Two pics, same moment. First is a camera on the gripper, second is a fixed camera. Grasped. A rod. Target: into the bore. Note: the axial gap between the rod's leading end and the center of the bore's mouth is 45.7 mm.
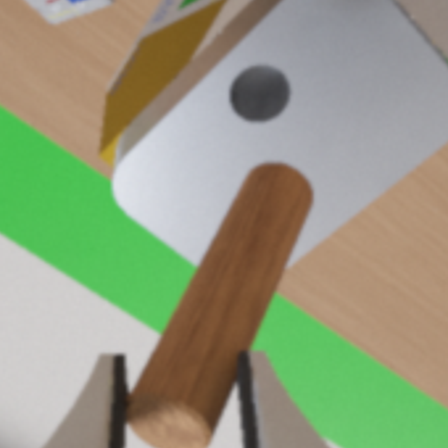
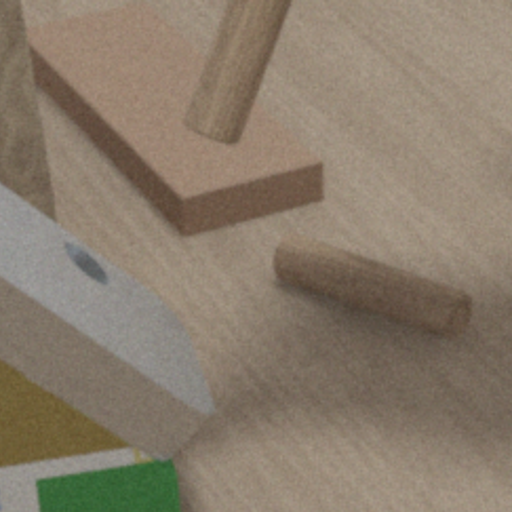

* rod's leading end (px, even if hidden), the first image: [279, 190]
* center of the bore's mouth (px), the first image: [259, 94]
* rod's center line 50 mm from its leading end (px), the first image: [192, 370]
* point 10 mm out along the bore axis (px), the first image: [263, 113]
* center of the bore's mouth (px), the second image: [87, 263]
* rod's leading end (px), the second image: [210, 134]
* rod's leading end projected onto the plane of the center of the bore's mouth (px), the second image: [88, 264]
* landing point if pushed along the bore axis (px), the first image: [259, 90]
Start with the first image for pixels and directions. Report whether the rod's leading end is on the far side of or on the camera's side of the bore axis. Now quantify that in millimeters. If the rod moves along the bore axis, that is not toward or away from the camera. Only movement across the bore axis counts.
camera's side, 1.0 mm
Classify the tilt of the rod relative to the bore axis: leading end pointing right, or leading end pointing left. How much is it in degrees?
right, 22°
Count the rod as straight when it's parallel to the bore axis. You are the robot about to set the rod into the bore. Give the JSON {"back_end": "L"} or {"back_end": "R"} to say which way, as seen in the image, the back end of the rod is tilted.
{"back_end": "L"}
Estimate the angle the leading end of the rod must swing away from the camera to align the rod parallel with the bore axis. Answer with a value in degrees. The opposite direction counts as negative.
1
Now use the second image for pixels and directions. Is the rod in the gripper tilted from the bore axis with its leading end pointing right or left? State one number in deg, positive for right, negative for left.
22
